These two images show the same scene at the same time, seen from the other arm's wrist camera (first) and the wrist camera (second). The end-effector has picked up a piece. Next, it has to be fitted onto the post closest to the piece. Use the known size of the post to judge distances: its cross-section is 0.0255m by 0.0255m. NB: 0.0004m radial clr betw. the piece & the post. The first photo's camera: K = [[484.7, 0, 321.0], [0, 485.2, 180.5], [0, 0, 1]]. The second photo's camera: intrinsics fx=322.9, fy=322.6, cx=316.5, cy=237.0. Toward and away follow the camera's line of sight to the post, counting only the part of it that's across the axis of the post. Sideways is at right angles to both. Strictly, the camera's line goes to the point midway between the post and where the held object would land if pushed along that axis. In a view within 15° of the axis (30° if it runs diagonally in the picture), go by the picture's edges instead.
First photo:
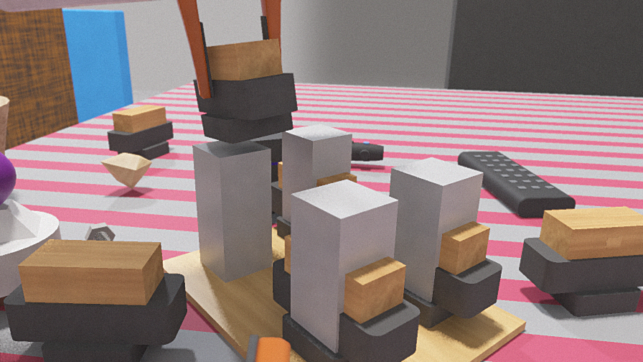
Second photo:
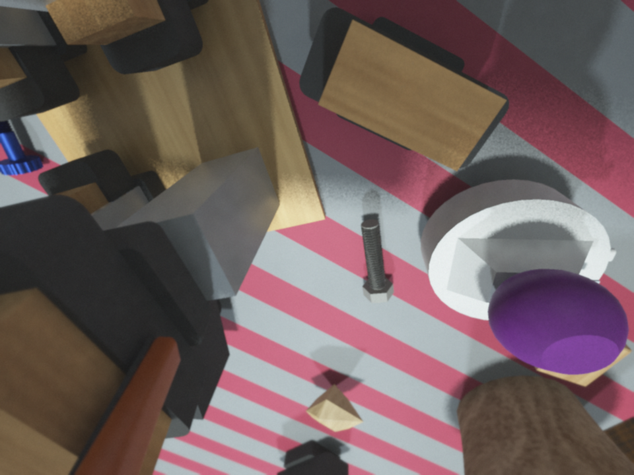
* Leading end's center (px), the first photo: (248, 132)
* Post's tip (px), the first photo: (231, 146)
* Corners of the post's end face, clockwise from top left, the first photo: (192, 144), (241, 136), (270, 148), (219, 158)
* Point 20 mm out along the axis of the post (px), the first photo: (229, 102)
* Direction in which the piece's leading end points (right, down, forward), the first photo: [0.11, 0.95, 0.29]
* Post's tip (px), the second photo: (173, 266)
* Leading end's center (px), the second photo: (132, 281)
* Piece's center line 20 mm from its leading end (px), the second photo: (86, 350)
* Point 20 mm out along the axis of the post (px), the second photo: (126, 322)
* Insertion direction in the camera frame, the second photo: [0.10, -0.50, 0.86]
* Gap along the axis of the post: 5.5 mm
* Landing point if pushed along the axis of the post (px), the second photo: (144, 268)
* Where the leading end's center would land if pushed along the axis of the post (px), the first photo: (248, 144)
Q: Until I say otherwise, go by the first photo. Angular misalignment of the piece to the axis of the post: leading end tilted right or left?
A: Right
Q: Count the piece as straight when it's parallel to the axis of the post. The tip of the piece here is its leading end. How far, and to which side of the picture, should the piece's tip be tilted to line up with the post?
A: 7° to the left
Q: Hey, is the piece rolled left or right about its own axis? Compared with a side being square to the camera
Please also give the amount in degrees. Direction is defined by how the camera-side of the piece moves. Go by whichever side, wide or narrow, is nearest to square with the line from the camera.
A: Right, 26°
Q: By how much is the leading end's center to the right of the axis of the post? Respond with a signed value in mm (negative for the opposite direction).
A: 7.8
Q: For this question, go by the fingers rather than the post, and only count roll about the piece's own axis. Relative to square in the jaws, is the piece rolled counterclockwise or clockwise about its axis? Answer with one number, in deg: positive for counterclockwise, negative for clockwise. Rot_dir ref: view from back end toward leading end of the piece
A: 16
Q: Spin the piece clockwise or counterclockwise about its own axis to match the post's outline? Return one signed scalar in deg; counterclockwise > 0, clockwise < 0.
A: 4
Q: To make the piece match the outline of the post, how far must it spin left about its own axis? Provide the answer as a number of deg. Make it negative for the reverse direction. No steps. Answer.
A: -4
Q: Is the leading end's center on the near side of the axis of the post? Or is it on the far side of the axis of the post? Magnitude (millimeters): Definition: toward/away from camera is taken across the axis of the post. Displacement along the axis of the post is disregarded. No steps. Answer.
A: Far side, 3.3 mm
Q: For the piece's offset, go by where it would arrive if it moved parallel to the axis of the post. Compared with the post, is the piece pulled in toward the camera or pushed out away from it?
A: Pushed out
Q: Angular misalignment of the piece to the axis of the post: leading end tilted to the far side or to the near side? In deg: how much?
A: Near side, 4°
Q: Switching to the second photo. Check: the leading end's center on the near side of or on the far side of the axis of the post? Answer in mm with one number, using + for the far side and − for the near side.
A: 6.8
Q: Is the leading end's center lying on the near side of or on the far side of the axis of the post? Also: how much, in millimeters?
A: Far side, 6.8 mm
